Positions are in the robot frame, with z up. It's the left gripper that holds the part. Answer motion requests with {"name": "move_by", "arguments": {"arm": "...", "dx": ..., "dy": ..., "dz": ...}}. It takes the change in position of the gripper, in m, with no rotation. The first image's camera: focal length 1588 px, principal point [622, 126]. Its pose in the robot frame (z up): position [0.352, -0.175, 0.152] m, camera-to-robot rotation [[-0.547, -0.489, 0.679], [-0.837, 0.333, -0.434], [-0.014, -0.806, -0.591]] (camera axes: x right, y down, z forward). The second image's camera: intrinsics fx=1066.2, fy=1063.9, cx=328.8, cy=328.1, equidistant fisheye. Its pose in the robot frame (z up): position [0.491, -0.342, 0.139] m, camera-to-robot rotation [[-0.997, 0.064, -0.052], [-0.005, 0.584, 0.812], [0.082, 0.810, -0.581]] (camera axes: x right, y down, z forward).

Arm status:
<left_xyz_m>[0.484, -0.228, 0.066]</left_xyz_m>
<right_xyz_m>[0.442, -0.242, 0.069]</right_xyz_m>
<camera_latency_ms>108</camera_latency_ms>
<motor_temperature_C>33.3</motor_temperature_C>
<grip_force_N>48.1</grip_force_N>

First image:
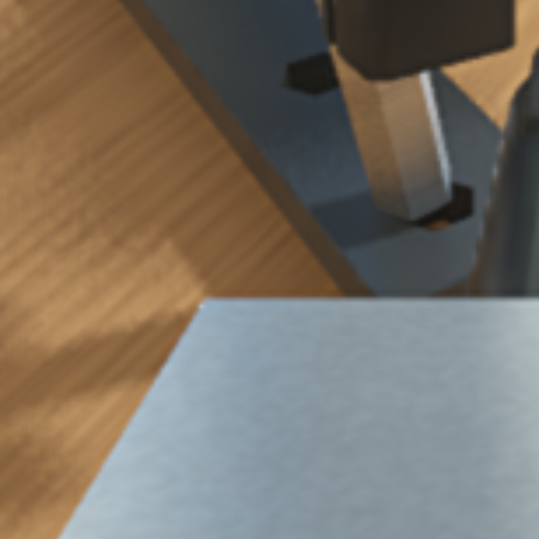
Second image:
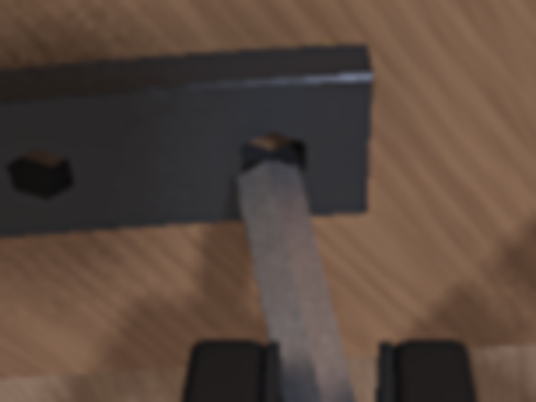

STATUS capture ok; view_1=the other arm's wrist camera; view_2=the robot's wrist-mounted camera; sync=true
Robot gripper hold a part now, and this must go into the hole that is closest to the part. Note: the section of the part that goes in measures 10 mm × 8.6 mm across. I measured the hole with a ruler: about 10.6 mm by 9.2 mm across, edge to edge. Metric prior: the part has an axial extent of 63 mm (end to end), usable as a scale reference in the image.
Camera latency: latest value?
108 ms
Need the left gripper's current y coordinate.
-0.228
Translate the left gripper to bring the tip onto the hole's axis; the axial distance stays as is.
{"name": "move_by", "arguments": {"arm": "left", "dx": -0.001, "dy": -0.002, "dz": 0.000}}
